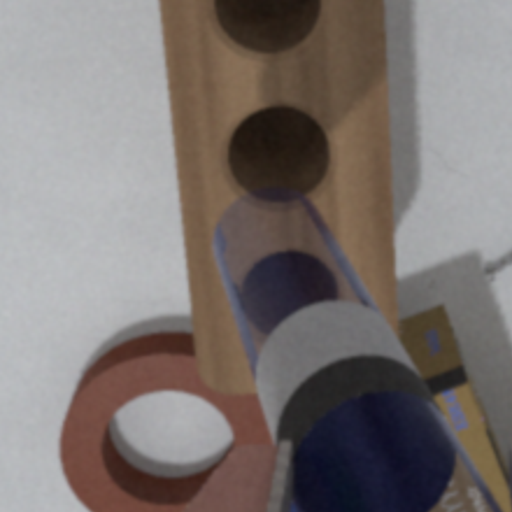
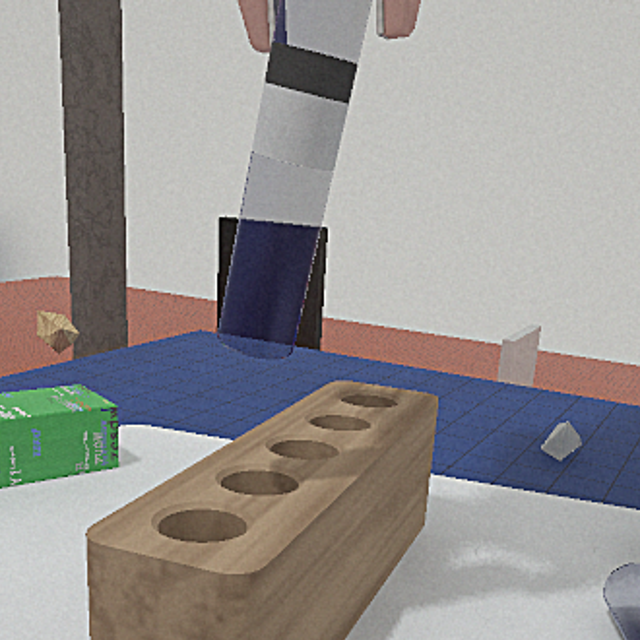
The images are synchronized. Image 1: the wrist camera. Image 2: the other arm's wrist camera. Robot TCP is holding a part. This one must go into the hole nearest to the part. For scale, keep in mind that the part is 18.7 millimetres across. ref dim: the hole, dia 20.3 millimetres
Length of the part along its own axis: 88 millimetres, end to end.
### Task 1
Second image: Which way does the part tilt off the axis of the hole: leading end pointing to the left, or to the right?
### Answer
left
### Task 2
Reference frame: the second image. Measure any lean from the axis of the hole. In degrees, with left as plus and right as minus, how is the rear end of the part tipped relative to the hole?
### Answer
-9°
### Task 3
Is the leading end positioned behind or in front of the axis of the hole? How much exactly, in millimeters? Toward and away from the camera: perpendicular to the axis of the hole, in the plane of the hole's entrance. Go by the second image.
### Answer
1.5 mm in front
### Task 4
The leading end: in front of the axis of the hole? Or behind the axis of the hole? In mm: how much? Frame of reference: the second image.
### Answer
1.5 mm in front
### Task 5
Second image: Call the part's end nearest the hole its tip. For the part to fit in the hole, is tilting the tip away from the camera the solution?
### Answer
No
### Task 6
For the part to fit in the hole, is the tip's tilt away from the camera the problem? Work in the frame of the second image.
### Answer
Yes
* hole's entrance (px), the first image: (279, 157)
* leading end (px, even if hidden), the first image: (269, 238)
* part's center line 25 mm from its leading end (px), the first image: (299, 303)
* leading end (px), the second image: (254, 346)
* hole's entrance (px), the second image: (260, 478)
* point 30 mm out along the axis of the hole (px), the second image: (264, 366)
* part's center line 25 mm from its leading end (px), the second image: (275, 245)
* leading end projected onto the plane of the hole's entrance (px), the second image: (250, 480)
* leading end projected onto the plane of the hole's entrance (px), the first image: (271, 169)
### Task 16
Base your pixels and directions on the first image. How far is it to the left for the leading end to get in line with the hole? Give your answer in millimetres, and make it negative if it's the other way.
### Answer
-1.5
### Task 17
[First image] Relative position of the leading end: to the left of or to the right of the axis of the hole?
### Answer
left
